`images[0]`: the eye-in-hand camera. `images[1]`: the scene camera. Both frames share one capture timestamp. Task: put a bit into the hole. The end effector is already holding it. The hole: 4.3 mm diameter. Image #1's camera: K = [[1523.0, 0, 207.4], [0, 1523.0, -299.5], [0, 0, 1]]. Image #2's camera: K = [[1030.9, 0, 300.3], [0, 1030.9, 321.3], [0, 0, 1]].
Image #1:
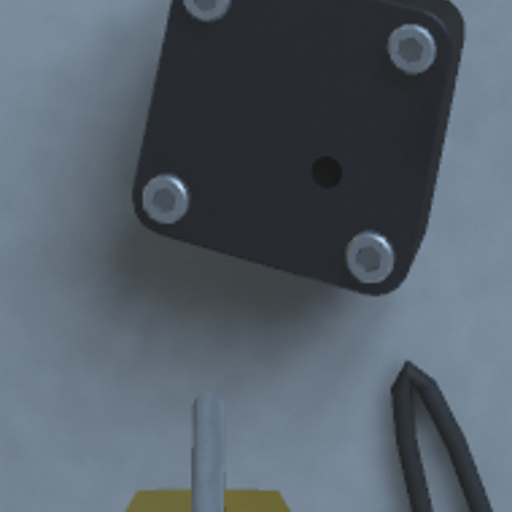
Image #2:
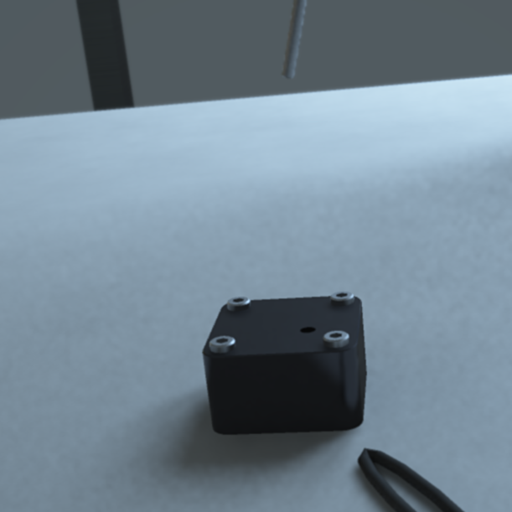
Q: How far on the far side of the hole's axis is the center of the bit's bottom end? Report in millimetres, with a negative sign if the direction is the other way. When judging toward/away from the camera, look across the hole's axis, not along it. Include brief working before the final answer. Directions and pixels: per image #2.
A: Image #2: leading end at (287, 77), hole at (307, 329)
Image #1: leading end at (208, 406), hole at (326, 172)
Let g be the gap along the axis, d the offset away from image #2's camera, and s the offset to the right in image #2
s ≈ 0.8 mm
In image #2 it looks 59.4 mm out along the axis: 0.92 g + 0.38 d = 59.4
In image #1 it looks 23.8 mm out along the axis: 0.26 g - 0.79 d - 0.55 s = 23.8
Solving: g = 68.0 mm, d = -8.3 mm
Answer: -8.3

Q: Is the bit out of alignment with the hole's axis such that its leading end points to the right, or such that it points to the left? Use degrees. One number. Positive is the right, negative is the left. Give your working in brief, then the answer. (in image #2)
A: Leading end at (287, 77)
10 mm back along its center line: (294, 34)
If it were straight, that would be at (283, 33)
The difference has a component of 10.9 px to the right
At about 4.35 px/mm, that's 10.9 / 4.35 = 2.5 mm
Its tail end leans asin(2.5 / 10) = 14° that way, so its leading end points to the left
Answer: -14

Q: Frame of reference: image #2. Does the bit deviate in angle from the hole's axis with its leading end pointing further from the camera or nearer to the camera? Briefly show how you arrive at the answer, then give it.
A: Leading end at (287, 77)
10 mm back along its center line: (294, 34)
If it were straight, that would be at (283, 33)
The difference has a component of 0.4 px nearer to the camera
At about 0.5 px/mm, that's 0.4 / 0.5 = 0.8 mm
Its tail end leans asin(0.8 / 10) = 5° that way, so its leading end points further from the camera
Answer: Further
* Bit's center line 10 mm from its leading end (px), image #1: (208, 458)
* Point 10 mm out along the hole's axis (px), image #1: (314, 187)
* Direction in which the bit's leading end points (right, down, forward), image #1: [0.00, 0.00, 1.00]
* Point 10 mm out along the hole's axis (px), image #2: (304, 294)
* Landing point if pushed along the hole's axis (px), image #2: (312, 342)
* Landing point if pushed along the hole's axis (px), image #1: (327, 236)

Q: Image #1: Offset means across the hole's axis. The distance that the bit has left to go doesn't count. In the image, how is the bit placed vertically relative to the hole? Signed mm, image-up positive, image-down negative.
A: -8.6 mm

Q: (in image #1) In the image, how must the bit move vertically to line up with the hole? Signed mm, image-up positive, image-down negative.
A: +8.6 mm

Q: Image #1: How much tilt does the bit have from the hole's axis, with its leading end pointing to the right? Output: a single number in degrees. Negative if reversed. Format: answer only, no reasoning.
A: -14

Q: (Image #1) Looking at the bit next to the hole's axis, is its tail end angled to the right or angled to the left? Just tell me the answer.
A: Right
